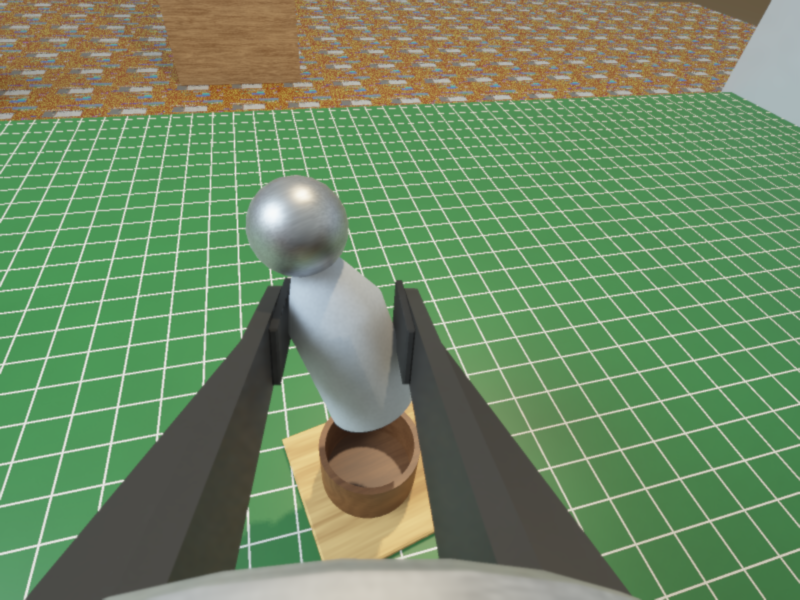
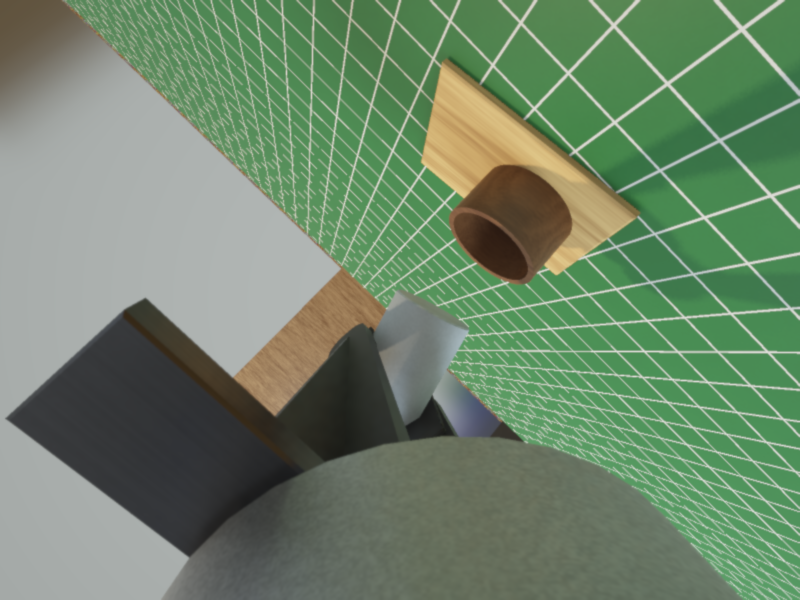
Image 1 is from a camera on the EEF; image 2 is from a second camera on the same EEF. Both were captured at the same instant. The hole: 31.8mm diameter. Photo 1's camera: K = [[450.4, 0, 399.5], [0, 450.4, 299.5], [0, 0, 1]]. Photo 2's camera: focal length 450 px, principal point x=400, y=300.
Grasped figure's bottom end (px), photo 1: x=372, y=398
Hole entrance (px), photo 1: x=370, y=443
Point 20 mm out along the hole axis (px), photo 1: x=371, y=413
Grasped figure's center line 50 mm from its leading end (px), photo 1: x=311, y=258
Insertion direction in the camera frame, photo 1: [-0.07, 0.70, 0.71]
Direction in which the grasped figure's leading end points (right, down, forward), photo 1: [0.28, 0.82, 0.50]
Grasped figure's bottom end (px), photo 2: x=433, y=308
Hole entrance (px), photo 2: x=489, y=247
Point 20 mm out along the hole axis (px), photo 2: x=452, y=288
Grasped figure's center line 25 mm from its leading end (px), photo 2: x=397, y=372
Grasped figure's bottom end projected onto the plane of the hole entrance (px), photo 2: x=489, y=246
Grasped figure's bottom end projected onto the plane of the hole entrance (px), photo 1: x=370, y=444

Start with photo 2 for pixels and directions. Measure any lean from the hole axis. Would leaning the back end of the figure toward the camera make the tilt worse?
No

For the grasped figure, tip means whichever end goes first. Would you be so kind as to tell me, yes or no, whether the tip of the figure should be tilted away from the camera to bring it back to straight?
Yes

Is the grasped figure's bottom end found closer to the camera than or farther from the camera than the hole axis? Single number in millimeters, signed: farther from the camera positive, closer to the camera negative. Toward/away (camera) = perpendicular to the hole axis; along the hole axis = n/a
-0.5

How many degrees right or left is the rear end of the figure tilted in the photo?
13° right.

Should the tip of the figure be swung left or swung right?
It should be swung right.

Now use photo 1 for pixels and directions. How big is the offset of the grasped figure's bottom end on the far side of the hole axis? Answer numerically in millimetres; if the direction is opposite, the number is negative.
-0.4
